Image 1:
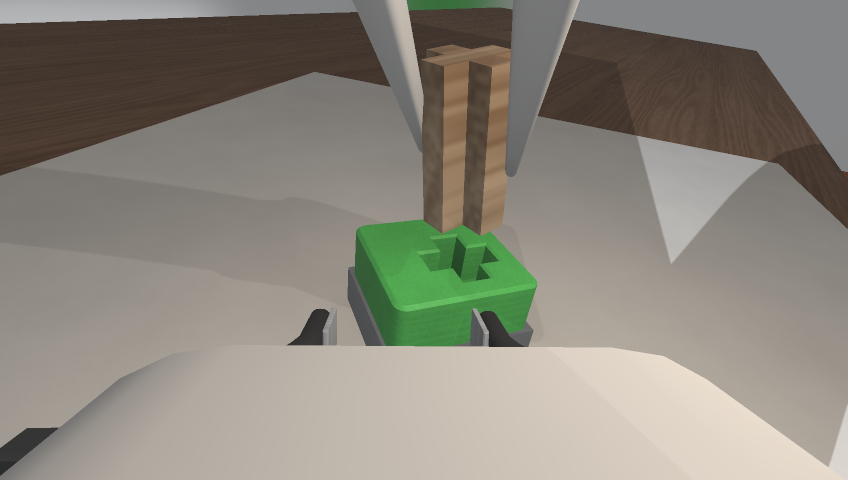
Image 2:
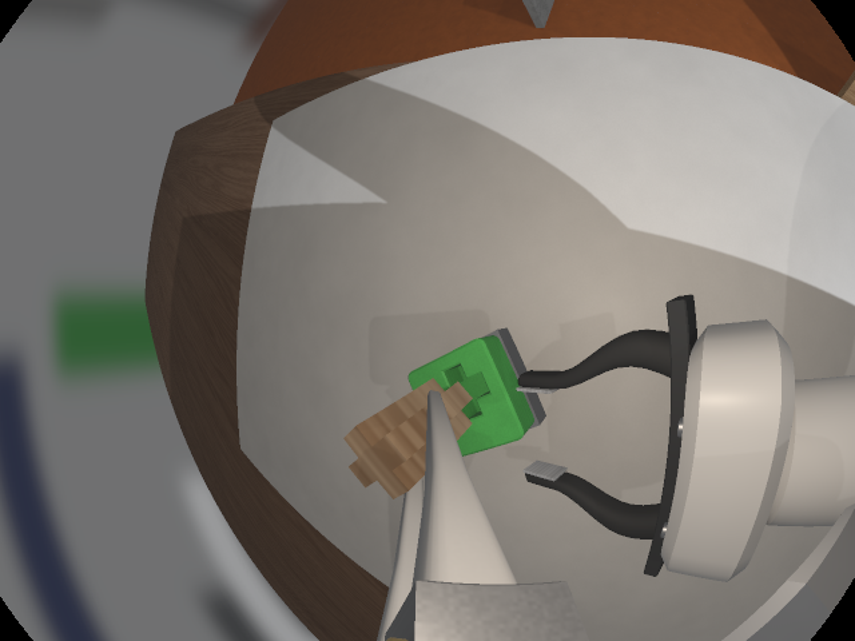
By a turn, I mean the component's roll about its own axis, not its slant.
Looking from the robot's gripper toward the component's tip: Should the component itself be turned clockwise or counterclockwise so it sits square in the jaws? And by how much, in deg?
counterclockwise, 29 degrees
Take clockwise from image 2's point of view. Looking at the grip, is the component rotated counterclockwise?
no
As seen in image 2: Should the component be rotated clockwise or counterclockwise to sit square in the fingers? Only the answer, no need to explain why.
counterclockwise
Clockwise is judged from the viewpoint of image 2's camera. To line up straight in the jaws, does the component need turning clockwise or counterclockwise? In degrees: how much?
counterclockwise, 29 degrees
